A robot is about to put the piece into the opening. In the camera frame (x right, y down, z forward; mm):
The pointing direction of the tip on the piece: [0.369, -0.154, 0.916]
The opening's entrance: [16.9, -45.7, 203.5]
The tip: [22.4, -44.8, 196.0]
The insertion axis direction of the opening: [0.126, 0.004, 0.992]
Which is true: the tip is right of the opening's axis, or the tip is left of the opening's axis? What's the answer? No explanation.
Right
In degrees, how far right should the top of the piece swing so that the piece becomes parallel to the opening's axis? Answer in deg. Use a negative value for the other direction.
14.5
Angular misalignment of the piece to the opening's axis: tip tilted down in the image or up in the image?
Up
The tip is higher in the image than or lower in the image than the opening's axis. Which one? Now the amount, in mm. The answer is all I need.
Lower, 0.9 mm
